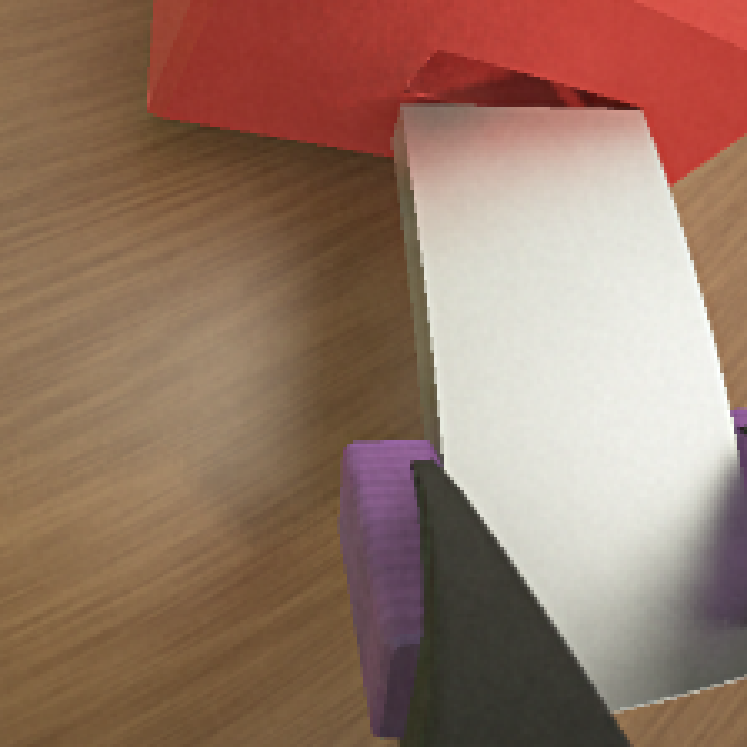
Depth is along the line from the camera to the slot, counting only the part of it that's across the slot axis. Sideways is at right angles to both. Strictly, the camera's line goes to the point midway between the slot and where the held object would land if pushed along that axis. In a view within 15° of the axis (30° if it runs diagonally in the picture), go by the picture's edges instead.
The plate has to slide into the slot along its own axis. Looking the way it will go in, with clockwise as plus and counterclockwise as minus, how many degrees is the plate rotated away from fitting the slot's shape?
-19.5°
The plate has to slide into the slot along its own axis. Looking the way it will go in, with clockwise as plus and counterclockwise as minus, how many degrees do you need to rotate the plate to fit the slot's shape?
+19.5°
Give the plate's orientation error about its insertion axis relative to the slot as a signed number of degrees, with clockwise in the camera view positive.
-19.5°
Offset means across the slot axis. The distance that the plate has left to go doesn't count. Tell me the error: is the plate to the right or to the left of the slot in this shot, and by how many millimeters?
To the left, 2.0 millimeters
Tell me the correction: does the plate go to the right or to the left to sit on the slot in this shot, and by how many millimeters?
To the right, 2.0 millimeters
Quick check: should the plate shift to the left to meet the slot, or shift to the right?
It should shift to the right.
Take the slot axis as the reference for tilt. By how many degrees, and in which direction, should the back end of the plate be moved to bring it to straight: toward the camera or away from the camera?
5.1°, away from the camera
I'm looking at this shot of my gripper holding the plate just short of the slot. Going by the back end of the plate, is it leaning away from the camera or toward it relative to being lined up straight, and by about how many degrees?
Toward the camera, 5.1°
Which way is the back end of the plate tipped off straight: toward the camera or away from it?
The back end is tipped toward the camera.
